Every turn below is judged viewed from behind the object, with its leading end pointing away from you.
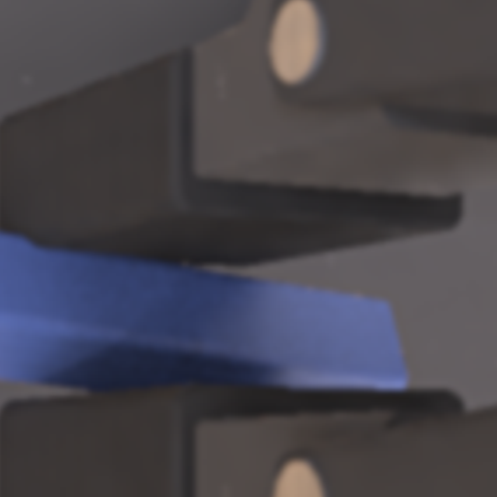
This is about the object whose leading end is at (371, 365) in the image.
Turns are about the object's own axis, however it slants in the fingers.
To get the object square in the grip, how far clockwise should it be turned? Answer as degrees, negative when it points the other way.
27

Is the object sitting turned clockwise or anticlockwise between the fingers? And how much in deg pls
Anticlockwise, 27°

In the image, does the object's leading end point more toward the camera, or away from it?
Away
